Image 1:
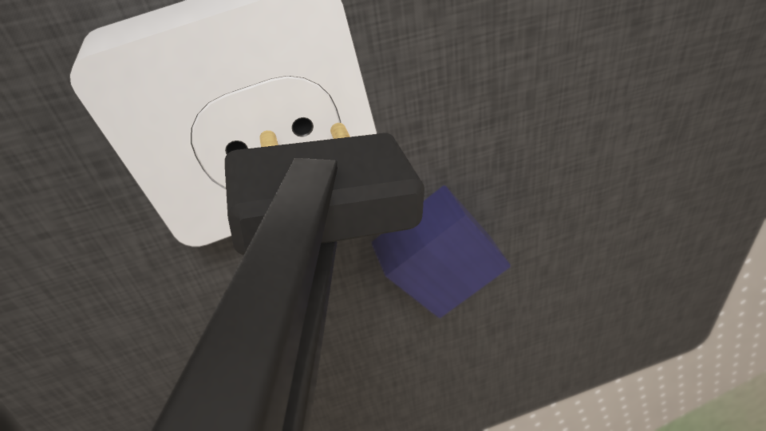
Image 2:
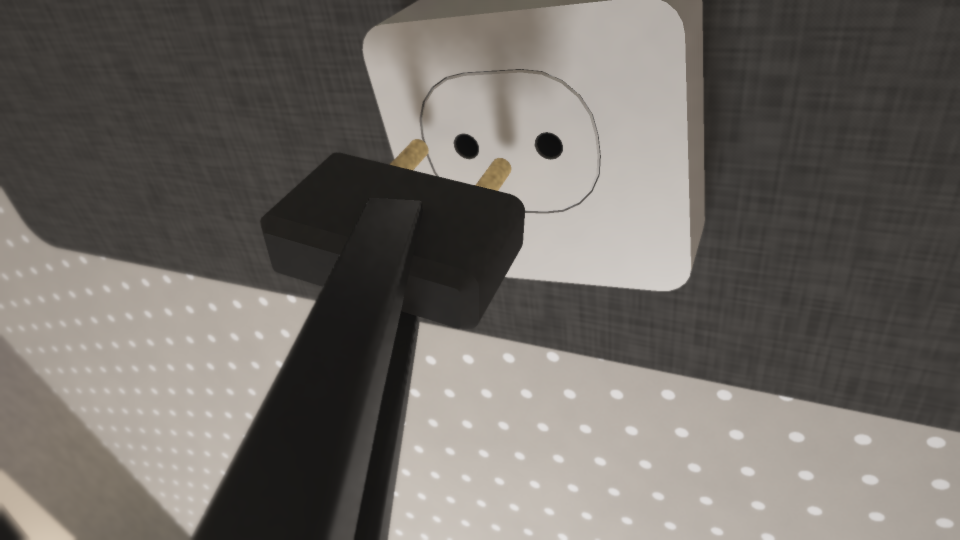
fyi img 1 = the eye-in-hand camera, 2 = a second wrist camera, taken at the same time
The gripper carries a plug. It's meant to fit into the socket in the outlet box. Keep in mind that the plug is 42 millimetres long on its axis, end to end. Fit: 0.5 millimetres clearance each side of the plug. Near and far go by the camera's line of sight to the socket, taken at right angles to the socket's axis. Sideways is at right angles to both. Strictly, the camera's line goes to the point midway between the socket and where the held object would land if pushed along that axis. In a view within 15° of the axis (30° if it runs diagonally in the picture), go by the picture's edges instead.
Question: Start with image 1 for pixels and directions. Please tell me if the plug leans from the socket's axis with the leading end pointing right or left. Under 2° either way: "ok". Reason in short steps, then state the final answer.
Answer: Leading end at (303, 132)
30 mm back along its center line: (323, 192)
If it were straight, that would be at (326, 196)
The difference has a component of 2.2 px left
At about 4.43 px/mm, that's 2.2 / 4.43 = 0.5 mm
Its rear end leans asin(0.5 / 30) = 1° that way, so its leading end points right
So: ok
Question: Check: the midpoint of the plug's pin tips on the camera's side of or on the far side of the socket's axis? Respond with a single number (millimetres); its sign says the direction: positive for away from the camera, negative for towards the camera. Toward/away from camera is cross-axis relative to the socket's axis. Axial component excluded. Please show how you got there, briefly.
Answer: Image 1: leading end at (303, 132), socket at (269, 138)
Image 2: leading end at (460, 156), socket at (506, 146)
Let g be the gap along the axis, d the offset away from image 1's camera, and s the offset to the right in image 1
s ≈ 9.1 mm
In image 1 it looks 0.4 mm out along the axis: 0.49 g + 0.87 d - 0.05 s = 0.4
In image 2 it looks 7.8 mm out along the axis: 0.57 g - 0.61 d + 0.55 s = 7.8
Solving: g = 3.7 mm, d = -1.1 mm
So: -1.1
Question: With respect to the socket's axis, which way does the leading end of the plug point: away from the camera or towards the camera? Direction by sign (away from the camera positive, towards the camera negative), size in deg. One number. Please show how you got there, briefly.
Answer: Leading end at (303, 132)
30 mm back along its center line: (323, 192)
If it were straight, that would be at (326, 196)
The difference has a component of 4.5 px towards the camera
At about 3.53 px/mm, that's 4.5 / 3.53 = 1.3 mm
Its rear end leans asin(1.3 / 30) = 2° that way, so its leading end points away from the camera
So: 2
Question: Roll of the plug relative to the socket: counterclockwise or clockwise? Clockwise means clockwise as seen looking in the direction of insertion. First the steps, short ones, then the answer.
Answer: Across its leading end, its midline runs from (259, 137) to (345, 128)
Matched to the socket, that would run from (262, 147) to (343, 119)
So it's rolled about 14° clockwise
So: Clockwise
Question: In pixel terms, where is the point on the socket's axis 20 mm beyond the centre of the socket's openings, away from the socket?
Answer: (280, 178)
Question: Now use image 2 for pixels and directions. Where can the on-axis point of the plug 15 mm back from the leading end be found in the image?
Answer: (430, 193)
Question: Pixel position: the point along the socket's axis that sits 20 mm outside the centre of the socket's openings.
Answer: (466, 193)
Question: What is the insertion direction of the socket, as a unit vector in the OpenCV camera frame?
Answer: [0.39, -0.58, 0.72]
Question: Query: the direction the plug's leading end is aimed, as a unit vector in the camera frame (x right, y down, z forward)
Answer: [0.37, -0.61, 0.70]
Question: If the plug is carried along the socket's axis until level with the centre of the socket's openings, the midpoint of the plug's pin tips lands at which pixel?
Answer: (468, 148)
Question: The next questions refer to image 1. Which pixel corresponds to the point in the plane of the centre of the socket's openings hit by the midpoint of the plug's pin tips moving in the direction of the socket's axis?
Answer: (301, 126)
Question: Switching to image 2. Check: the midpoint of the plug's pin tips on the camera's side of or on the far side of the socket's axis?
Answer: Far side
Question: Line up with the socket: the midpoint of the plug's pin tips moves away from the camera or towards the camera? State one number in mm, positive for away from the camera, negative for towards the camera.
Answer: -7.1
